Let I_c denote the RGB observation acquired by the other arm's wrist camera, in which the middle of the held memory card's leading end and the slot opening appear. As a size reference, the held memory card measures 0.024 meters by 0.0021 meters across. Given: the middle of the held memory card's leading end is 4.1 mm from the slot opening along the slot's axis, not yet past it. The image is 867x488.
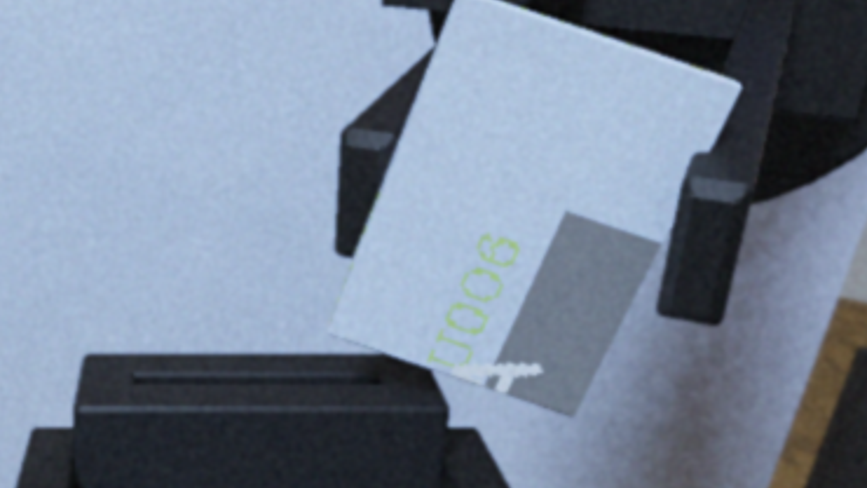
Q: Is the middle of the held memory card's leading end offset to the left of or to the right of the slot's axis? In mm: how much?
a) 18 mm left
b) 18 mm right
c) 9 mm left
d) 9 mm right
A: b
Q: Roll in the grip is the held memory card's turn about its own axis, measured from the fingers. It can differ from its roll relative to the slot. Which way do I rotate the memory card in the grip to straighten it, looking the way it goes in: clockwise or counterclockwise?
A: clockwise
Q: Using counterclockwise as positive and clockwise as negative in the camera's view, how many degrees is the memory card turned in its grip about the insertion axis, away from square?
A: +20°
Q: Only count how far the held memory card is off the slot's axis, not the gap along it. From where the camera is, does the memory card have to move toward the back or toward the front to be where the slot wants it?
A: back
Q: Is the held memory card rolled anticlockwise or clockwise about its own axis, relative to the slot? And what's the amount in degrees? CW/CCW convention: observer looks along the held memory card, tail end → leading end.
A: Clockwise, 7°
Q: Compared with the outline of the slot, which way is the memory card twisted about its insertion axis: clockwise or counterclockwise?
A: It's twisted clockwise.
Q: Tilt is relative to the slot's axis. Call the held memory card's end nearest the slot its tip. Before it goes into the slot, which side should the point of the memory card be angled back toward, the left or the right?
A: It should be angled back toward the right.
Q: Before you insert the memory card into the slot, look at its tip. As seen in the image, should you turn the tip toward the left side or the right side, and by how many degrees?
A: The right side, 17 degrees
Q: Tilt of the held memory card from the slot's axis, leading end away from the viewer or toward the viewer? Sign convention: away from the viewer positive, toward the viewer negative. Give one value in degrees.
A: 0
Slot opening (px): (257, 378)
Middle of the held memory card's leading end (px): (449, 372)
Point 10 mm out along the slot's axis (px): (260, 283)
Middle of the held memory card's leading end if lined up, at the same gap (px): (258, 340)
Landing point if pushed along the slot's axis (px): (445, 412)
